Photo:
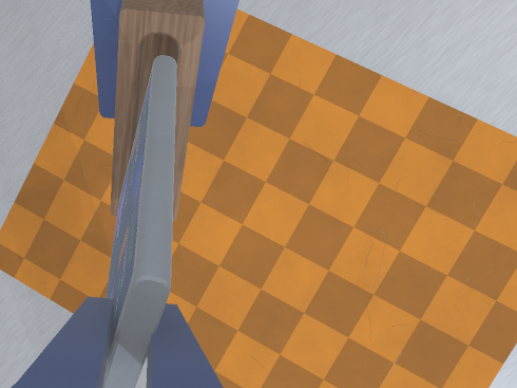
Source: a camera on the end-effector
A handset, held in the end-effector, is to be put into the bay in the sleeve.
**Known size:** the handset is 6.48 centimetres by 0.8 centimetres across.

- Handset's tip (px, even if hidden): (145, 139)
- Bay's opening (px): (151, 128)
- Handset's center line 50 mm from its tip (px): (137, 225)
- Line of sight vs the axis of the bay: 30 degrees
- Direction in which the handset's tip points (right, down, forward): [0.05, -0.68, 0.73]
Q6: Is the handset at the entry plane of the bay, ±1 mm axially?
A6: No
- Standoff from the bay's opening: 8.0 mm
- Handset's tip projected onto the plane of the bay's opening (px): (146, 128)
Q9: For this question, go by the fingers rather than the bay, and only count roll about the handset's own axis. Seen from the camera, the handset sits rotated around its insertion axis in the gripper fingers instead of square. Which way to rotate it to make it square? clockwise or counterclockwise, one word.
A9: counterclockwise
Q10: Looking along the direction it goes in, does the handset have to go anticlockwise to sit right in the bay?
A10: Yes
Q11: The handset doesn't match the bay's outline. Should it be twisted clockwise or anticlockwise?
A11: anticlockwise
